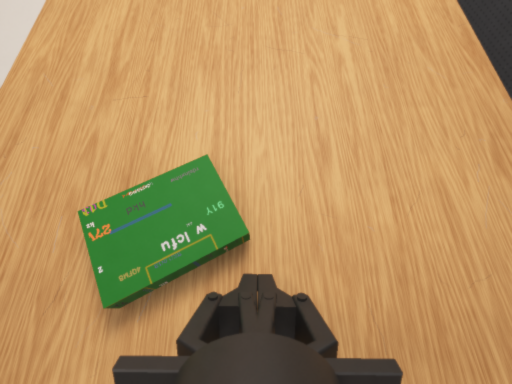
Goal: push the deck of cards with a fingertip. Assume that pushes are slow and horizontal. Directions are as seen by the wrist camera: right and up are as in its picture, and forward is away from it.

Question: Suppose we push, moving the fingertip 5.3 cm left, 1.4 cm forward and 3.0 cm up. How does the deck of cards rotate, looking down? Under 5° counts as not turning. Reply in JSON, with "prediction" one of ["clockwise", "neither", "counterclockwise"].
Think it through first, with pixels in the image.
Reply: The push goes from [257, 287] to [169, 230].
In the image, it goes mostly left.
The center of mass is at [166, 225].
The push's line passes through the center of mass.
Pushing left, through the center of mass, slides it with almost no turn.
Answer: {"prediction": "neither"}

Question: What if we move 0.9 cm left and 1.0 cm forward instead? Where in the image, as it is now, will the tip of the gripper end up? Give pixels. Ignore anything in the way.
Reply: [241, 281]

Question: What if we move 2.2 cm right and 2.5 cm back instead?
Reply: [306, 309]

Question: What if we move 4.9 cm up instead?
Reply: [257, 199]
